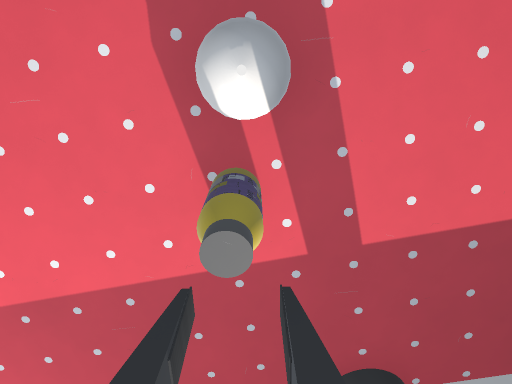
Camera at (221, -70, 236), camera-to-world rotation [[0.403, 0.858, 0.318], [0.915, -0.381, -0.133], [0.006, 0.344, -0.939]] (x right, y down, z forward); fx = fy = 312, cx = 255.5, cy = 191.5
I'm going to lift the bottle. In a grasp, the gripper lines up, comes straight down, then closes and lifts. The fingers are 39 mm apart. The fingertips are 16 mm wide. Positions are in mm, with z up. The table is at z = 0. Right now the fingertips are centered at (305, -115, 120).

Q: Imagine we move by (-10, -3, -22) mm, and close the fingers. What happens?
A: The fingers miss it, and close on air.
